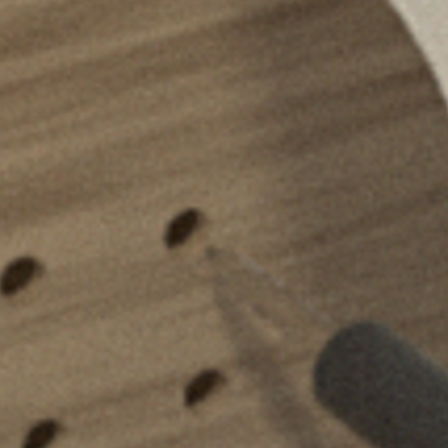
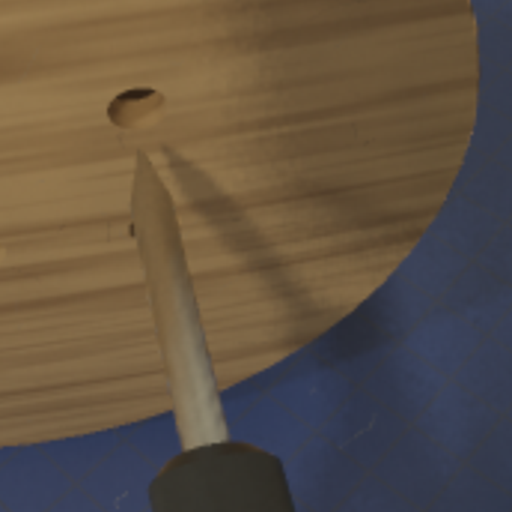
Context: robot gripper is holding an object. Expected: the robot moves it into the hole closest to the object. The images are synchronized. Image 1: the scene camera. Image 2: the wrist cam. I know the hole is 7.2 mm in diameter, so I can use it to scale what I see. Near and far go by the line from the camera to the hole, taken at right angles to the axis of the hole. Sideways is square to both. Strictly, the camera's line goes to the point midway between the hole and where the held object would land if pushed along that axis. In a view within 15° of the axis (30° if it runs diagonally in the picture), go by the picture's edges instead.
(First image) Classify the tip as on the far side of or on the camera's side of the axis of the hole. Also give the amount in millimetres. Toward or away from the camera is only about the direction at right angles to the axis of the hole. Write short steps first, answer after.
The first image: tip at [205, 249], hole at [188, 233]
The second image: tip at [140, 150], hole at [137, 109]
Let g be the gap along the axis, d the offset away from the first image's camera, and s the offset downward in the first image
s ≈ 0.4 mm
In the first image it looks 3.0 mm out along the axis: 0.54 g + 0.84 d = 3.0
In the second image it looks 4.6 mm out along the axis: 0.75 g + 0.49 d + 0.44 s = 4.6
Solving: g = 6.1 mm, d = -0.4 mm
So: Camera's side, 0.4 mm
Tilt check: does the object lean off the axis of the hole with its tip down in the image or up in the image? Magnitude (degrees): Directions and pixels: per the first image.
Up, 1 degree
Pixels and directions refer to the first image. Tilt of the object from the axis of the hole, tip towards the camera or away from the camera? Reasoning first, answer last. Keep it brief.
If it were straight, the object would be seen about 33° from end-on
It's seen about 37° from end-on
Its back end leans 37 - 33 = 4° away from the camera, so its tip points towards the camera
So: Towards
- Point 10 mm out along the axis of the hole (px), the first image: [222, 257]
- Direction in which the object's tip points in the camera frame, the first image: [-0.47, -0.45, 0.76]
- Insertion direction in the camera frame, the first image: [-0.44, -0.40, 0.80]
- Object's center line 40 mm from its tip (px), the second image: [217, 488]
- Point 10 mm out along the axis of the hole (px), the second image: [149, 176]
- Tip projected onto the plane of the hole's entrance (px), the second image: [133, 109]
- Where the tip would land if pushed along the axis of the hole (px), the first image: [185, 234]
